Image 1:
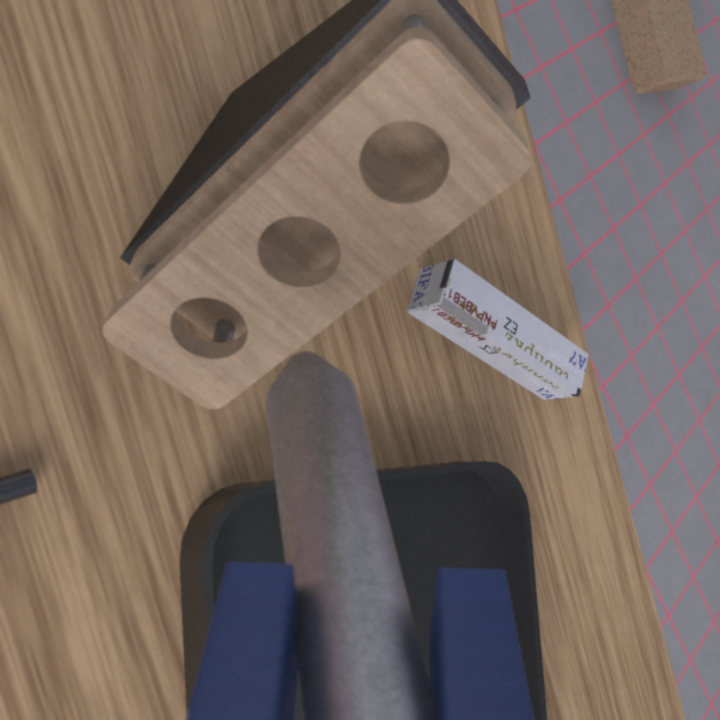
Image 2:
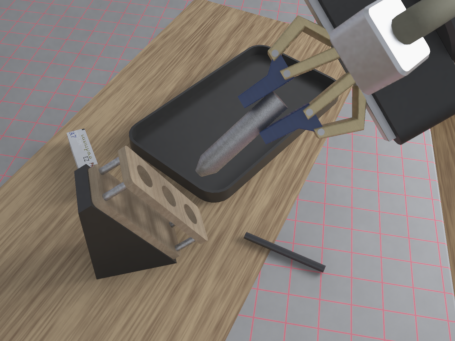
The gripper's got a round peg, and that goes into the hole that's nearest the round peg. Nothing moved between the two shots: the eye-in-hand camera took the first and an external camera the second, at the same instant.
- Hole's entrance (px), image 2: (169, 196)
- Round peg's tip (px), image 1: (304, 364)
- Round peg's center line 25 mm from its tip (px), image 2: (224, 149)
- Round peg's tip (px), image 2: (198, 173)
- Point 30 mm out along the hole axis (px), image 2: (205, 175)
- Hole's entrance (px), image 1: (299, 252)
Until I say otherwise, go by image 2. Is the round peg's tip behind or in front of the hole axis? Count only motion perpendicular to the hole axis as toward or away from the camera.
Behind
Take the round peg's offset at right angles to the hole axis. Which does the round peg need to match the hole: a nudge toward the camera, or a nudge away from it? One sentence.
It needs a nudge toward the camera.
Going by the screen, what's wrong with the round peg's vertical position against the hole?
It's high
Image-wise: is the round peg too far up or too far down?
Too far up
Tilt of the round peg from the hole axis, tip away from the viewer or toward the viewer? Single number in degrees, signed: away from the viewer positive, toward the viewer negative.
1
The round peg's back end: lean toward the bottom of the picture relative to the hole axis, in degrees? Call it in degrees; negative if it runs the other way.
-11
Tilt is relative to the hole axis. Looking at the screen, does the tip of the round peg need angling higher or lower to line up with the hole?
Higher
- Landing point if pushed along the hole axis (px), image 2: (170, 190)
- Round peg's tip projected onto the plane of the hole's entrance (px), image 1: (314, 289)
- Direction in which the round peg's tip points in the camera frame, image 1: [-0.17, -0.63, 0.75]
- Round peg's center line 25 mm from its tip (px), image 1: (322, 461)
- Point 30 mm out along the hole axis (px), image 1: (284, 345)
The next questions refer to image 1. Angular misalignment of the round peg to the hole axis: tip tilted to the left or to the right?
Left
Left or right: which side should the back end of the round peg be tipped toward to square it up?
Left
